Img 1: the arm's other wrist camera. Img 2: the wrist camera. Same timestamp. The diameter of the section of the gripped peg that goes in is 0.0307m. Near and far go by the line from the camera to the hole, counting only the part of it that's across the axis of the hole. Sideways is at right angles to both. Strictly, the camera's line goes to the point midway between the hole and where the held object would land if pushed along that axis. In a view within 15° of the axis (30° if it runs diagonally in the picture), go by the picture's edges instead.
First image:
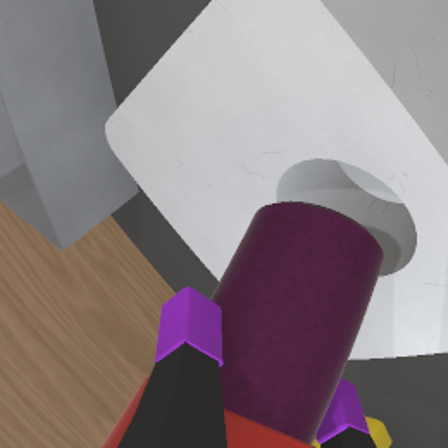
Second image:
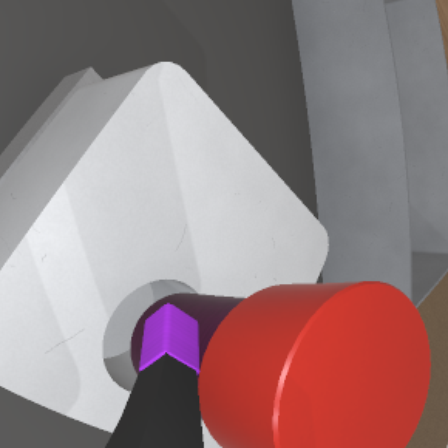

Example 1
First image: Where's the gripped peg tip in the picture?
(319, 236)
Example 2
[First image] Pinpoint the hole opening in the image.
(342, 222)
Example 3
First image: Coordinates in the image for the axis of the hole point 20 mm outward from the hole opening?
(298, 283)
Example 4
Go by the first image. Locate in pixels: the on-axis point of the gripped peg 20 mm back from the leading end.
(285, 314)
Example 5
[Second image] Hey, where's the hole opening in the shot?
(159, 338)
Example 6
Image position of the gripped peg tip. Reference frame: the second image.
(180, 345)
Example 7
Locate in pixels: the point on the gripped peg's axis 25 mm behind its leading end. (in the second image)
(229, 360)
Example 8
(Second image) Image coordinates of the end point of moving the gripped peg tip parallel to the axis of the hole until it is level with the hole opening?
(166, 337)
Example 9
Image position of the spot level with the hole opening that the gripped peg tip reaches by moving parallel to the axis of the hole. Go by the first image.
(333, 217)
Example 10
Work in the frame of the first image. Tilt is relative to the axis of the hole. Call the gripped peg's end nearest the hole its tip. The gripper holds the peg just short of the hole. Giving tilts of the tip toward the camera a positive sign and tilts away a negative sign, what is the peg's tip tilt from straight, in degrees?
+10°
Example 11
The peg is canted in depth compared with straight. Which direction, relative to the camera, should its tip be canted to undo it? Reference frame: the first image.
Away from the camera
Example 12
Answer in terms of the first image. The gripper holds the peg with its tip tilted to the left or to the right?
The tip is tilted to the left.
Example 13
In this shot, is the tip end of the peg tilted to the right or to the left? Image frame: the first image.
It's tilted to the left.
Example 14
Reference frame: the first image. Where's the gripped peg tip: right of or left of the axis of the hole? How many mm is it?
2.5 mm left
